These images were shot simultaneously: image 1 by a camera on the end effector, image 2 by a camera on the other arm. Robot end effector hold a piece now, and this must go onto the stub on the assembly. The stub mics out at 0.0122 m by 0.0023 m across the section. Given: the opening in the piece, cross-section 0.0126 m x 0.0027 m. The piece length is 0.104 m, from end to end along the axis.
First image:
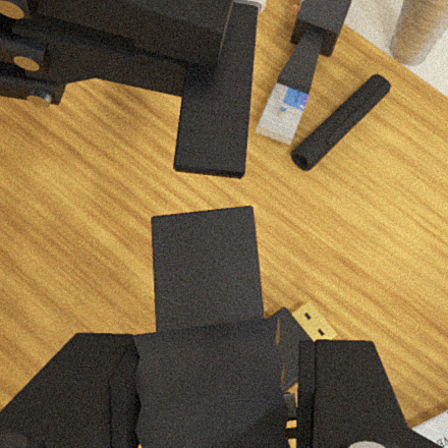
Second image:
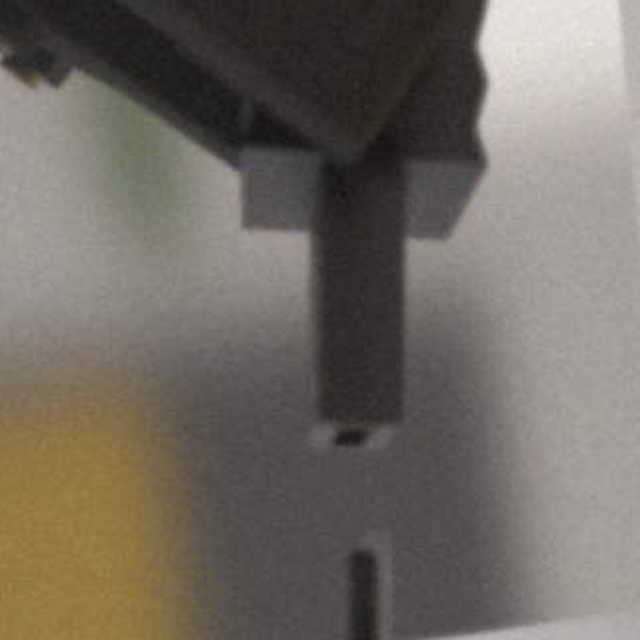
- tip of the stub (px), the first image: (208, 174)
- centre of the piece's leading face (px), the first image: (204, 215)
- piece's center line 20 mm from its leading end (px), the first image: (213, 340)
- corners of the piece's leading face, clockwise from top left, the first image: (150, 215), (252, 204), (254, 216), (157, 226)
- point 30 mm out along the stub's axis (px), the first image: (190, 355)
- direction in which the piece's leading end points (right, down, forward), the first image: [-0.13, -0.93, 0.34]
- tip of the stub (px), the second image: (370, 540)
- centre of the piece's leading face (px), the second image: (350, 438)
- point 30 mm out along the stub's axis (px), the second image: (368, 150)
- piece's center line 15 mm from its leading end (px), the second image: (354, 249)
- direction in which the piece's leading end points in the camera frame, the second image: [-0.01, 0.99, -0.11]
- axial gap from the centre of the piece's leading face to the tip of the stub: 8.0 mm
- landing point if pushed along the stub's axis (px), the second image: (351, 540)
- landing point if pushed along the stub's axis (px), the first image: (208, 171)

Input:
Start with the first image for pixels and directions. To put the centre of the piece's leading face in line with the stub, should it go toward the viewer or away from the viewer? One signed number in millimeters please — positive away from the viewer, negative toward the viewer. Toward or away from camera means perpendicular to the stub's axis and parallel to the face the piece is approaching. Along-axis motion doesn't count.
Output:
1.5

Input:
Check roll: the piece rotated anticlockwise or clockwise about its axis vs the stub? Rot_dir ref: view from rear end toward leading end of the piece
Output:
anticlockwise

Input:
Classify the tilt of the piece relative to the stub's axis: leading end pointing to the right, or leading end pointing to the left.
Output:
left

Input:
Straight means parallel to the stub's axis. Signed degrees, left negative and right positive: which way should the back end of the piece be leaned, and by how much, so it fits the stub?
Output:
-10°

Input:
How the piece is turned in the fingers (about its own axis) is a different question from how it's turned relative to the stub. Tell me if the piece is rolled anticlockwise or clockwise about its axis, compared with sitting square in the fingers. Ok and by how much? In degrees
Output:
0 degrees

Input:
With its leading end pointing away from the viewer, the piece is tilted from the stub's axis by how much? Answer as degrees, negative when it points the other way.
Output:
-1
